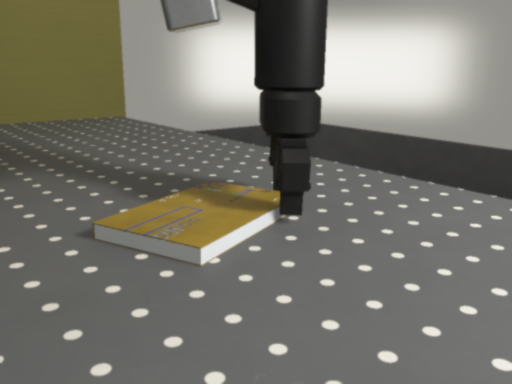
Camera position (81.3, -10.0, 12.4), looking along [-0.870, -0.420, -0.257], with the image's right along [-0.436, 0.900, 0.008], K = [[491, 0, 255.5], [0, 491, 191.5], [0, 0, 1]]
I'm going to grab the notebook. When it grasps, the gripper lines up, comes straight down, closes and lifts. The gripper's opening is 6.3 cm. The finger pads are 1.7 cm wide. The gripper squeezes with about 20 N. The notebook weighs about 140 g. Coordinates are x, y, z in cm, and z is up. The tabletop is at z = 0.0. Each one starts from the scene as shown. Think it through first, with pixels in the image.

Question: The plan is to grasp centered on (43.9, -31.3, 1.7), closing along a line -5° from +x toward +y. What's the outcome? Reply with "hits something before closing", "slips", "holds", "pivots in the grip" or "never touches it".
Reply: Open fingertips: (202, 191) and (242, 177)
Their height above the table: 1.7 cm
Way in: clear.
Between the pads: nothing. They close 0.4 cm short of it.
Answer: never touches it

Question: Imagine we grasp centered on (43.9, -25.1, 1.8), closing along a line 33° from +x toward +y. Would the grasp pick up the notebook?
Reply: Open fingertips: (280, 181) and (293, 200)
Their height above the table: 1.8 cm
Way in: clear.
Between the pads: nothing. They close 0.6 cm short of it.
Answer: No
